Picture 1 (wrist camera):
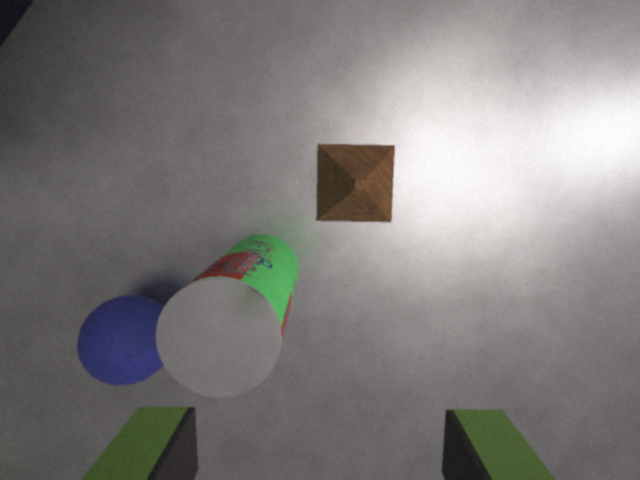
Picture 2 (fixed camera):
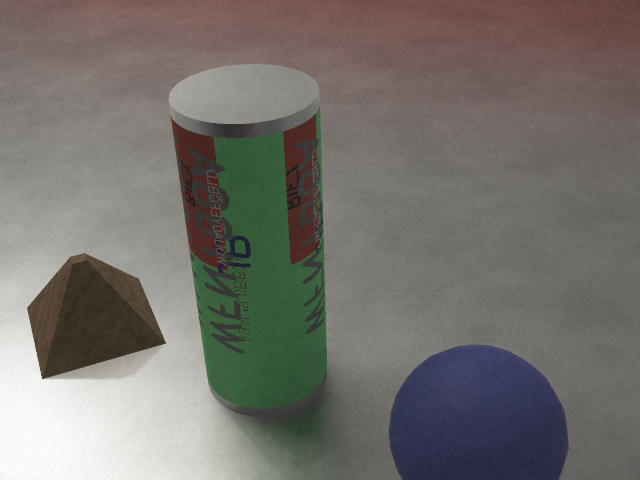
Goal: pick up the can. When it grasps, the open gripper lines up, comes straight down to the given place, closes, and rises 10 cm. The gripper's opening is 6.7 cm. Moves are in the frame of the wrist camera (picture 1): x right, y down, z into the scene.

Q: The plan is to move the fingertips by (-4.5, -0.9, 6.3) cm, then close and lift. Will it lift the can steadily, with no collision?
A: Yes.

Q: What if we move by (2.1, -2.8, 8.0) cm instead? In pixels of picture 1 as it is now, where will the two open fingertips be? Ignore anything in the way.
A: (294, 294) and (434, 295)

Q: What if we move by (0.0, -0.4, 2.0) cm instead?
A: (217, 392) and (422, 393)

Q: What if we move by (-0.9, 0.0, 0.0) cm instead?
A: (162, 438) and (408, 440)

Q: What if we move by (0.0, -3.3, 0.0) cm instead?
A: (197, 318) and (442, 320)
